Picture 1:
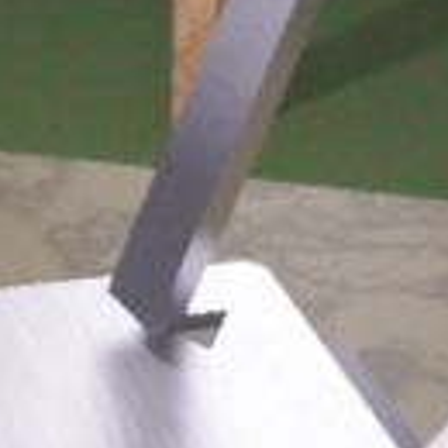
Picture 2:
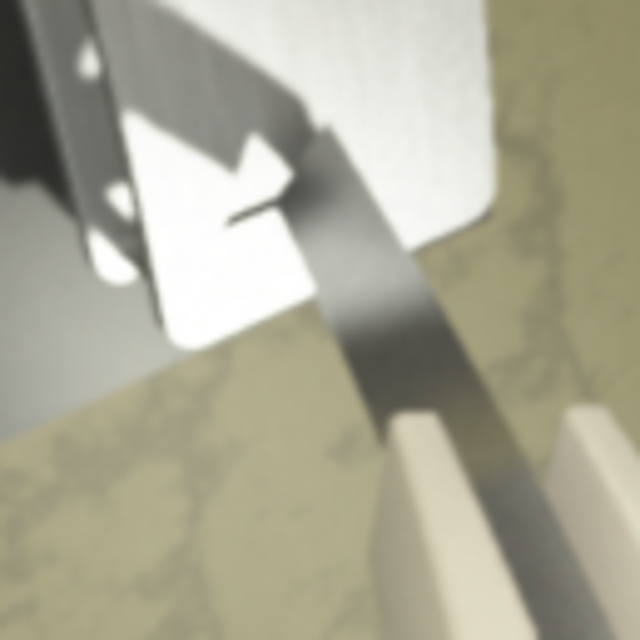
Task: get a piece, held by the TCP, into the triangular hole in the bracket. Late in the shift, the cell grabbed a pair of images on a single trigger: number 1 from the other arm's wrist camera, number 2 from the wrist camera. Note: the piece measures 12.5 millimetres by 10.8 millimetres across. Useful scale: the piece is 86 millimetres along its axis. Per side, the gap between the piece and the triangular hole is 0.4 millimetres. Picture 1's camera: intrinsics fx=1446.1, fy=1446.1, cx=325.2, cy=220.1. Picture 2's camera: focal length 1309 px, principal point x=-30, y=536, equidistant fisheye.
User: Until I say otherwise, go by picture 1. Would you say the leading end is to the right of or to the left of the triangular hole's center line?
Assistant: left

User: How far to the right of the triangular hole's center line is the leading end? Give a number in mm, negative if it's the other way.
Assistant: -6.8

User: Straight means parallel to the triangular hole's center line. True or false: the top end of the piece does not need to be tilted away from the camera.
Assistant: True

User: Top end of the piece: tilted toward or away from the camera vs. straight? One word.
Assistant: away

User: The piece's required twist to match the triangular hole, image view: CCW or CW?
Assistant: CCW

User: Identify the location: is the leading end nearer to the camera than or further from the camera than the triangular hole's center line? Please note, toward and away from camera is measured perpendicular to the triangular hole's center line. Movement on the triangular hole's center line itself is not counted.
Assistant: nearer

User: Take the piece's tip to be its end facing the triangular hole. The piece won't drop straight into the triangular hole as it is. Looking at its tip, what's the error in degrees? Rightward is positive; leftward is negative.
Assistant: -20°

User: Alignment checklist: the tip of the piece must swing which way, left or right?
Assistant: right

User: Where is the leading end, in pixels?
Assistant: x=148, y=315

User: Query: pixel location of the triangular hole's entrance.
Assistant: x=195, y=325

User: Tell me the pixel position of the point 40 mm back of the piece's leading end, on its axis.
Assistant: x=255, y=62

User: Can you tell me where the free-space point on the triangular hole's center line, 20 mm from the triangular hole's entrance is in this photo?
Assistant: x=199, y=199

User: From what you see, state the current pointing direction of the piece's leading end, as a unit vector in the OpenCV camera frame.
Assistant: [-0.40, 0.87, 0.28]

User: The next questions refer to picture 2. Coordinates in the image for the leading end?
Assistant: x=323, y=173

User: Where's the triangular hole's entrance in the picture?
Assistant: x=263, y=184

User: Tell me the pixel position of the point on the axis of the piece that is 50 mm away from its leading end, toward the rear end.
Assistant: x=455, y=420

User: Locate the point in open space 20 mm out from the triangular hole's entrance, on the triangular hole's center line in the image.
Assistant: x=363, y=250

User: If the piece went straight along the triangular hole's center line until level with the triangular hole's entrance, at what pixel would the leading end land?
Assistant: x=311, y=166

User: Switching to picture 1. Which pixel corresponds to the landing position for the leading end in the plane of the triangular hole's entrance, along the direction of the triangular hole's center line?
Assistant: x=147, y=330
